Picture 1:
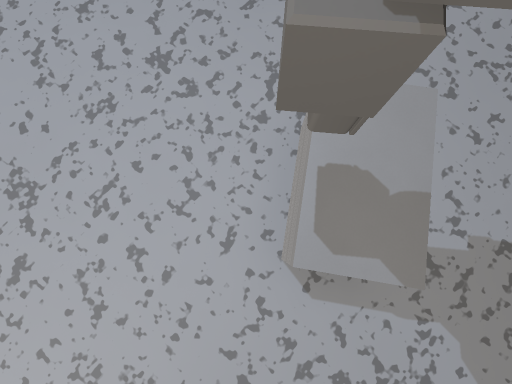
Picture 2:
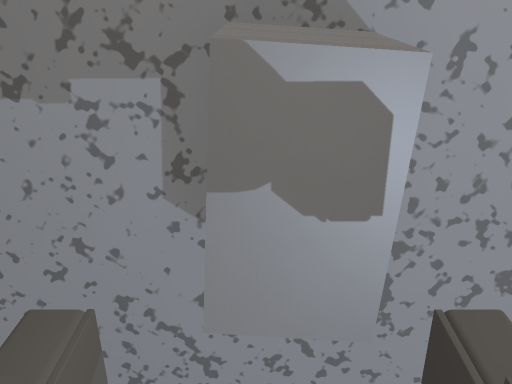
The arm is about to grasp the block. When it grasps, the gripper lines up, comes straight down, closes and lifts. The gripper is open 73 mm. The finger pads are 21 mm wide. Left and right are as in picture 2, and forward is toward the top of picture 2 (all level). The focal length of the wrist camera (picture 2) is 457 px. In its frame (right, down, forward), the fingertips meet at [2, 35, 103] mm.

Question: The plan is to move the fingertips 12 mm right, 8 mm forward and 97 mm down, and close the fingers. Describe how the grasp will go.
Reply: It's held firmly, and lifts cleanly.

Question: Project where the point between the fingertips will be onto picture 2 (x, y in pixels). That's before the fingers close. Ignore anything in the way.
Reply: [292, 166]

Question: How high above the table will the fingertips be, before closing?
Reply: 32 mm

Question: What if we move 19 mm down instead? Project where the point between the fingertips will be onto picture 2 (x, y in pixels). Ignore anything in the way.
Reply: [263, 295]

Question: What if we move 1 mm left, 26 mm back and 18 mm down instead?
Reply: [259, 375]

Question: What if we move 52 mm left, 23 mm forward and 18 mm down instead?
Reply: [50, 218]

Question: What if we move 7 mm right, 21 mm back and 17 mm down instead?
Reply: [287, 362]
